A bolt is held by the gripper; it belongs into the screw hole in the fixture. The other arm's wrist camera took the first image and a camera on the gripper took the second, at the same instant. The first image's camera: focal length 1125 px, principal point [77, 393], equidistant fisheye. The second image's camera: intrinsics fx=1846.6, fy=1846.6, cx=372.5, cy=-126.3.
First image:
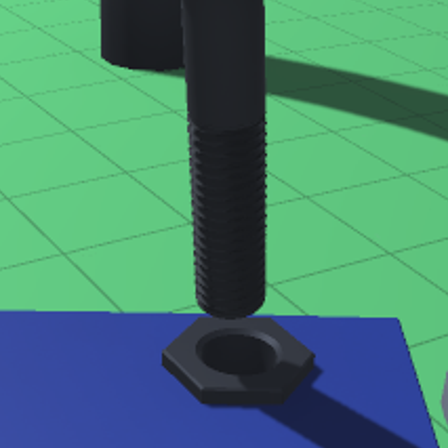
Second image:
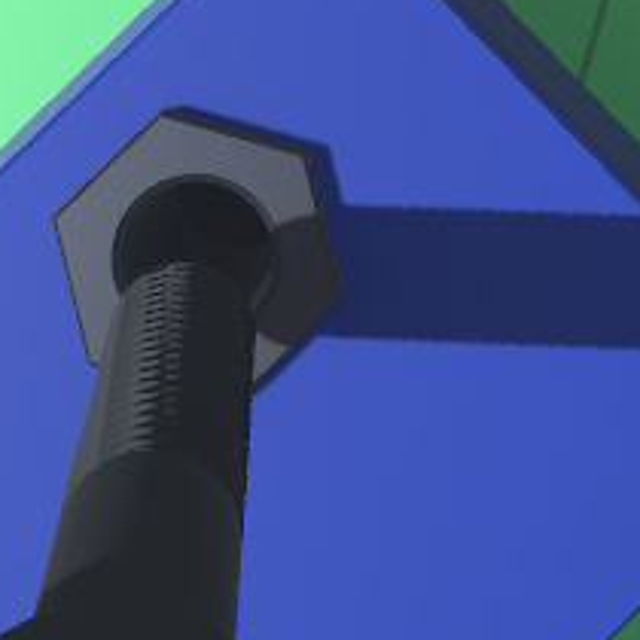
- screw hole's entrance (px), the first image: [239, 350]
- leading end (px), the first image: [230, 298]
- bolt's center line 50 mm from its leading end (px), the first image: [223, 22]
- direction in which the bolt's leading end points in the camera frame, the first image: [0.10, 0.73, 0.68]
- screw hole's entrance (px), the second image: [196, 259]
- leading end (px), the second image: [184, 327]
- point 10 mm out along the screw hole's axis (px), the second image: [184, 282]
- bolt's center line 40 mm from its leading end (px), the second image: [144, 571]
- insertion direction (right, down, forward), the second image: [0.01, 0.02, 1.00]
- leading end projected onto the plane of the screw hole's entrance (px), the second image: [199, 297]
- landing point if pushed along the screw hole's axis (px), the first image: [227, 358]
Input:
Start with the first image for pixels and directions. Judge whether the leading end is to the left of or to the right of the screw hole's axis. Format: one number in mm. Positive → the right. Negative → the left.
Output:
-2
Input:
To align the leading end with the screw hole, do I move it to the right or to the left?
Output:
right
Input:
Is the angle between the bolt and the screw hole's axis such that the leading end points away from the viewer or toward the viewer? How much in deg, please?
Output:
away, 8°
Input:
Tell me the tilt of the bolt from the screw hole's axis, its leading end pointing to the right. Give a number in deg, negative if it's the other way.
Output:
+3
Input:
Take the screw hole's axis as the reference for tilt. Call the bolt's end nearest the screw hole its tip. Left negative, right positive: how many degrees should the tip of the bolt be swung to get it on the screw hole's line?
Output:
-3°
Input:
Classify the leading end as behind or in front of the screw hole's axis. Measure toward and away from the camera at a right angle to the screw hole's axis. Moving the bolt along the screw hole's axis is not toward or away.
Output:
in front
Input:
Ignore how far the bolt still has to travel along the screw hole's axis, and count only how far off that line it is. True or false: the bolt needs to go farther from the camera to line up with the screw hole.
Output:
True
